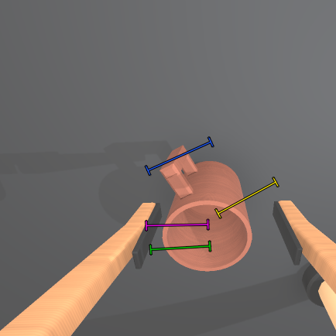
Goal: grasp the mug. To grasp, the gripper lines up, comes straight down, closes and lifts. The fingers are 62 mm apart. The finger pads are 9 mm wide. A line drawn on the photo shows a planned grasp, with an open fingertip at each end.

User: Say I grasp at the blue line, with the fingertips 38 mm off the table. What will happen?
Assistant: It's held firmly, and lifts cleanly.
